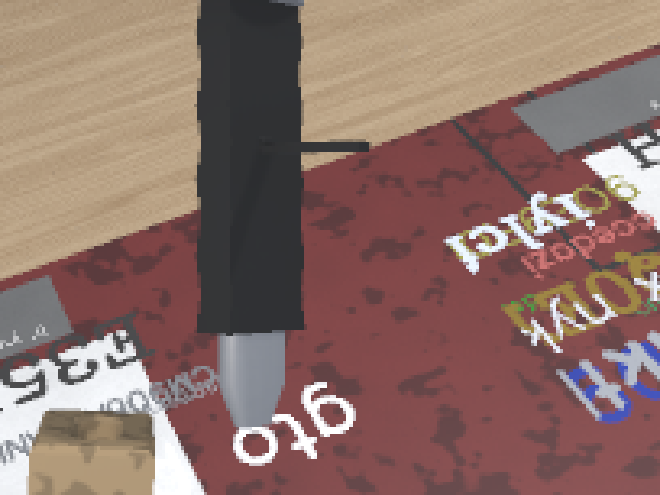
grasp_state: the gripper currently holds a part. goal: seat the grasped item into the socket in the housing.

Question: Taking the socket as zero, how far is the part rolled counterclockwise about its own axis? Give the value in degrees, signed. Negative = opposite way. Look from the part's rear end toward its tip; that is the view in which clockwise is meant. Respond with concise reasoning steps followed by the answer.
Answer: Across its tip, its midline runs from [245, 424] to [259, 426]
Matched to the socket, that would run from [243, 425] to [261, 425]
So it's rolled about 42° clockwise
Answer: -42
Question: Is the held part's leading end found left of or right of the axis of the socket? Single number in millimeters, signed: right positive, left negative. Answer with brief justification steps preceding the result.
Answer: Tip at [252, 425], socket at [95, 427]
Gap along the axis ≈ 0.5 mm
Pushed straight in, it lands at [252, 435]
Its miss has a component of 156.6 px right
Scale that way ≈ 17.06 px/mm
Offset = 156.6 / 17.06 = 9.2 mm
Answer: 9.2
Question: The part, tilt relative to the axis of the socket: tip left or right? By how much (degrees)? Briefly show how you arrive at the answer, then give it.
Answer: Tip at [252, 425]
20 mm back along its center line: [250, 86]
If it were straight, that would be at [259, 84]
The difference has a component of 7.8 px left
At about 16.66 px/mm, that's 7.8 / 16.66 = 0.5 mm
Its rear end leans asin(0.5 / 20) = 1° that way, so its tip points right
Answer: 1° right
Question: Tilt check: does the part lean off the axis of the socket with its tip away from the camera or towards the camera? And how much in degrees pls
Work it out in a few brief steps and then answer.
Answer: If it were straight, the part would be seen about 78° from end-on
It's seen about 82° from end-on
Its rear end leans 82 - 78 = 4° away from the camera, so its tip points towards the camera
Answer: 4° towards
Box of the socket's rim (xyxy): [71, 416, 119, 439]
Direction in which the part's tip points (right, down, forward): [-0.02, 0.99, -0.15]
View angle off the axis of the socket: 77°
